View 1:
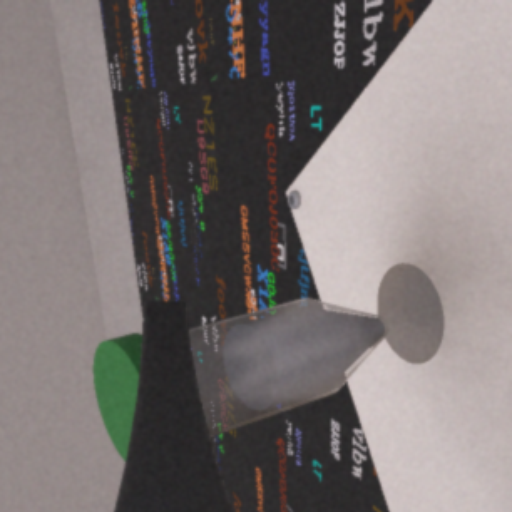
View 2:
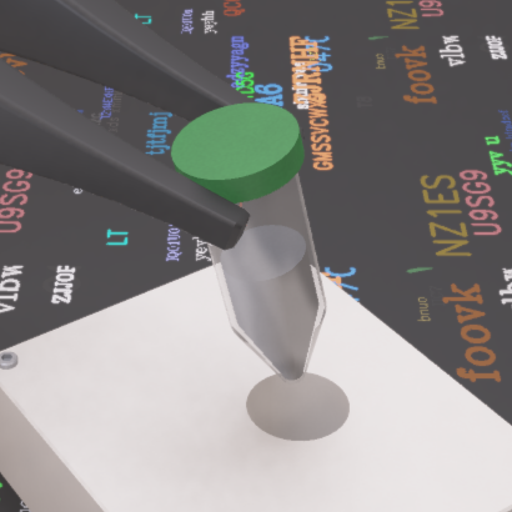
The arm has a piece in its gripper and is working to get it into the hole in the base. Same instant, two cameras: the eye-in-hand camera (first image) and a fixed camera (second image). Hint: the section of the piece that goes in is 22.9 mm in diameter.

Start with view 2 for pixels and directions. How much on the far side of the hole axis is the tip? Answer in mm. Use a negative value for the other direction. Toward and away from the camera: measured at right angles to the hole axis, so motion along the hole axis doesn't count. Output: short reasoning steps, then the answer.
View 2: tip at (293, 375), hole at (297, 405)
View 1: tip at (379, 327), hole at (408, 314)
Let g be the gap along the axis, d the offset away from view 2's camera, and s the offset to the right in view 2
s ≈ -1.3 mm
In view 2 it looks 7.0 mm out along the axis: 0.74 g + 0.67 d = 7.0
In view 1 it looks 1.3 mm across the axis (down is positive): 0.87 d - 0.49 s = 1.3
Solving: g = 8.8 mm, d = 0.8 mm
Final answer: 0.8
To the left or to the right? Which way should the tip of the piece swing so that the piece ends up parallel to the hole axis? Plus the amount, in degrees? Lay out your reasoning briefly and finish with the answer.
Tip at (293, 375)
50 mm back along its center line: (252, 212)
If it were straight, that would be at (299, 202)
The difference has a component of 46.4 px to the left
At about 4.57 px/mm, that's 46.4 / 4.57 = 10.2 mm
Its tail end leans asin(10.2 / 50) = 12° that way, so its tip points to the right
Final answer: Left, 12°
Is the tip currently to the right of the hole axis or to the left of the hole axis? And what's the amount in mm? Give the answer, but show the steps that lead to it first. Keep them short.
Tip at (293, 375), hole at (297, 405)
Gap along the axis ≈ 8.7 mm
Pushed straight in, it lands at (292, 402)
Its miss has a component of 5.3 px to the left
Scale that way ≈ 4.14 px/mm
Offset = 5.3 / 4.14 = 1.3 mm
Final answer: Left, 1.3 mm
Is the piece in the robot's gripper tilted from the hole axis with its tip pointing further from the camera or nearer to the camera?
Further
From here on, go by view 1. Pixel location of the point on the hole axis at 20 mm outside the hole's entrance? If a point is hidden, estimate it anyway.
(334, 332)
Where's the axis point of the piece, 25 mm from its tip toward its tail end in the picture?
(297, 352)
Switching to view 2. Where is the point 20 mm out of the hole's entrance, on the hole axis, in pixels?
(300, 341)
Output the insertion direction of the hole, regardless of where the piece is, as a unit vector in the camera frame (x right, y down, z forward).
[0.02, 0.82, 0.57]
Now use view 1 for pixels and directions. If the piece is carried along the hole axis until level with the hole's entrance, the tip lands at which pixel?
(411, 319)
